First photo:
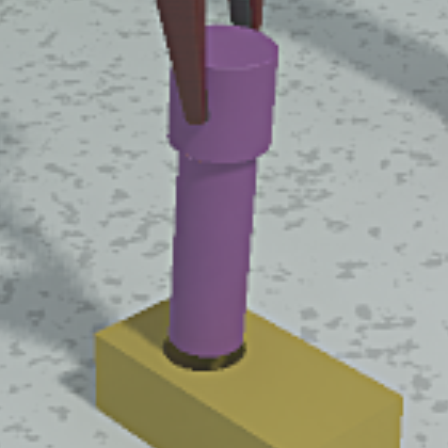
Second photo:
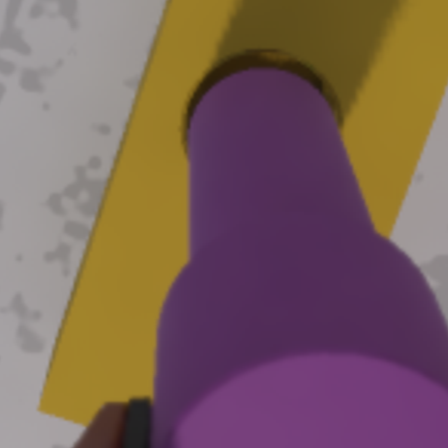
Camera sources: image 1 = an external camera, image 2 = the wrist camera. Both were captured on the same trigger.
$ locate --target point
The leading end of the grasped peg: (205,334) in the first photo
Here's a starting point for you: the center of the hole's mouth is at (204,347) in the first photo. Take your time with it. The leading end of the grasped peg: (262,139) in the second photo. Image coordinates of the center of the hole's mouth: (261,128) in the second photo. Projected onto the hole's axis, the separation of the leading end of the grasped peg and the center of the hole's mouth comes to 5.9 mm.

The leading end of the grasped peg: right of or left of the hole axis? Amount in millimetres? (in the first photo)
right, 0.6 mm
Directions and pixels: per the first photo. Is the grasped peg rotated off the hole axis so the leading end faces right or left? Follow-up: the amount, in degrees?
left, 3°
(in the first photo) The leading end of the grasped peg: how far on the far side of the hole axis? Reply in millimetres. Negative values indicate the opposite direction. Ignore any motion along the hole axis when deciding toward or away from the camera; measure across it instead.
-0.4
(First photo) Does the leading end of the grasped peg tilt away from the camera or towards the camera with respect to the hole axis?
away
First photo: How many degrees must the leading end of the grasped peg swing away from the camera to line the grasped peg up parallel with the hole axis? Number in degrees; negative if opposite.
-2
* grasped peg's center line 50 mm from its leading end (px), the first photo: (213,218)
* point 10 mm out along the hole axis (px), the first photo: (204,324)
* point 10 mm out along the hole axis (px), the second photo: (264,141)
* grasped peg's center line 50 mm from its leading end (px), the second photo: (281,245)
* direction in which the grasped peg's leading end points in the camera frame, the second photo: [0.06, -0.25, 0.97]
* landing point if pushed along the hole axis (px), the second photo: (260,131)
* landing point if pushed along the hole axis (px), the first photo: (205,348)
